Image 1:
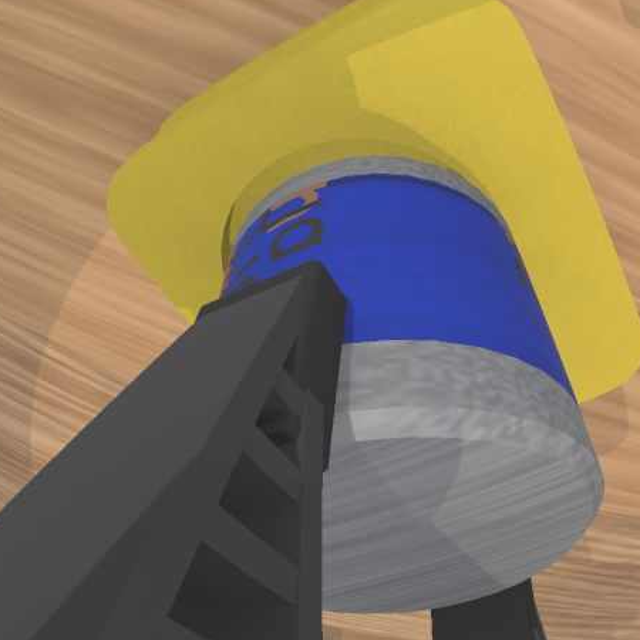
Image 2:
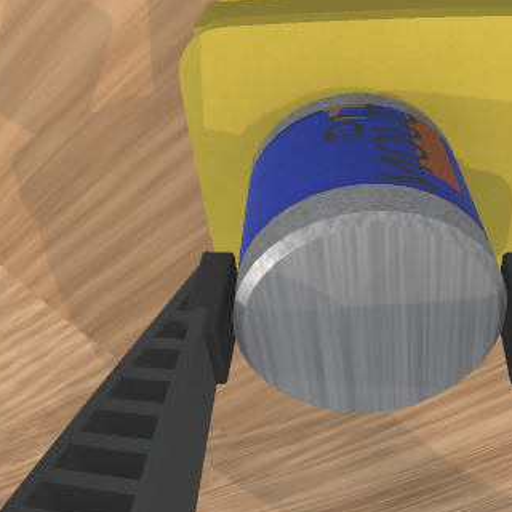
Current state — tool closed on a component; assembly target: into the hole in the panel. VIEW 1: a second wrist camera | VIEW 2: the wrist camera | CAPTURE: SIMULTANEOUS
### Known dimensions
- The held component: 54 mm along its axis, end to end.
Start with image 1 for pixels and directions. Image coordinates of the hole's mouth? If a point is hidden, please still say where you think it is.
[361, 272]
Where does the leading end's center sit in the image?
[374, 279]
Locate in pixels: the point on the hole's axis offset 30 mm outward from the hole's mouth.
[350, 384]
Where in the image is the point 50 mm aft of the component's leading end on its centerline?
[392, 524]
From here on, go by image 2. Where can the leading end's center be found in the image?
[354, 185]
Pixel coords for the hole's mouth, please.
[354, 186]
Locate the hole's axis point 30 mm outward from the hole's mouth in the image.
[352, 259]
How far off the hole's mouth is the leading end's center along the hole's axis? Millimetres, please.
4 mm
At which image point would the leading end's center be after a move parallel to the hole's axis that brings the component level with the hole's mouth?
[354, 176]
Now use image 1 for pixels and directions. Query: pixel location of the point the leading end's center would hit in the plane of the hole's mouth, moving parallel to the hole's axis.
[374, 266]
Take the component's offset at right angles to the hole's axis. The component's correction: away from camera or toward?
Away from the camera.
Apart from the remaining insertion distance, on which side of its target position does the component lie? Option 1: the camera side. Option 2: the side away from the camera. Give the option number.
1
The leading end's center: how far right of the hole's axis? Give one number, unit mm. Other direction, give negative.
+3
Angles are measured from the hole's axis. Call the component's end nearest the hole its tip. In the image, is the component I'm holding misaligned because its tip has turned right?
No
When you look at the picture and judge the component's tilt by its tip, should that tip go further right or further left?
The tip should go further right.
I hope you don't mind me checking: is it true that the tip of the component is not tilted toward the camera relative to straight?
No
